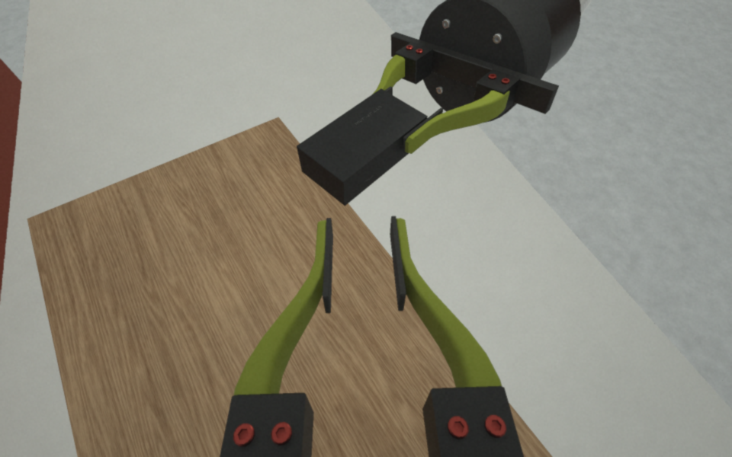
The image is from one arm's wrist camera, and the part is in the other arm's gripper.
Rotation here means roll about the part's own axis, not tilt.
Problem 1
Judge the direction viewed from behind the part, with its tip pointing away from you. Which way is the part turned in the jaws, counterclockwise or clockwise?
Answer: Counterclockwise

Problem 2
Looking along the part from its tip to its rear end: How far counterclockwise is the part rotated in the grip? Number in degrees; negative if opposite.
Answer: -7

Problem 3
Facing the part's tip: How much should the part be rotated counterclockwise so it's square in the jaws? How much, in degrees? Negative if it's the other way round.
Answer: 7
